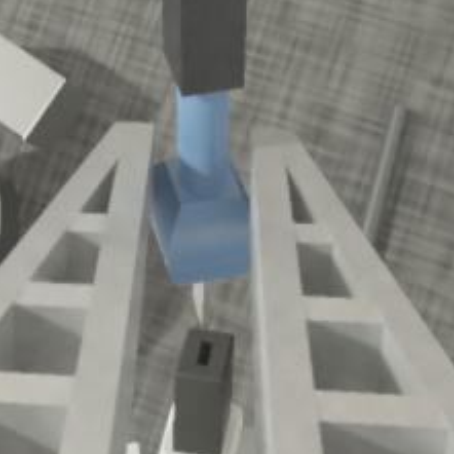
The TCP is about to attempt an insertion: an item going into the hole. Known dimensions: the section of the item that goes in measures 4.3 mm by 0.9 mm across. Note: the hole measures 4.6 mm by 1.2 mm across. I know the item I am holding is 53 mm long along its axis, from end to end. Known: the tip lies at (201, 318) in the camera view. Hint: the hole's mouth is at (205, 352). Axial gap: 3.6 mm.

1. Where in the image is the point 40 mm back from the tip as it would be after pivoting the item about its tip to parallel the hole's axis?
(213, 2)
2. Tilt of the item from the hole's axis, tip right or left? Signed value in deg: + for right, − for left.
+1
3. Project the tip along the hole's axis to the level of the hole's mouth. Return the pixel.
(200, 343)
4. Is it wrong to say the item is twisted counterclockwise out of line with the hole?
No
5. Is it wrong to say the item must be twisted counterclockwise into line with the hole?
Yes
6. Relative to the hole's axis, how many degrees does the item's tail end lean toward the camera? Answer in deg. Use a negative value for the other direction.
+13
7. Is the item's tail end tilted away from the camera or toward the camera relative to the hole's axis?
Toward
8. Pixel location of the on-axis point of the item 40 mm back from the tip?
(202, 44)
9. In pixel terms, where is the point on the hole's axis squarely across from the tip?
(206, 326)
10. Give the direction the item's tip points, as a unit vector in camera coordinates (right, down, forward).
[0.03, 0.82, 0.57]
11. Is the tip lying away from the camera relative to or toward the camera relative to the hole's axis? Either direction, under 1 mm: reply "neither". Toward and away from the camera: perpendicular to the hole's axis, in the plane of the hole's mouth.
Away
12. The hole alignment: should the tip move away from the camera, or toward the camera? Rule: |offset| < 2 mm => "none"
none
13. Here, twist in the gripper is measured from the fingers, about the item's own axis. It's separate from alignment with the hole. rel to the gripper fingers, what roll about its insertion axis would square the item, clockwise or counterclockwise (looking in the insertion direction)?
clockwise
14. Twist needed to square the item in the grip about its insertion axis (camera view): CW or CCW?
CW
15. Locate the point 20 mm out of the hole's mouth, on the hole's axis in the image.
(211, 204)
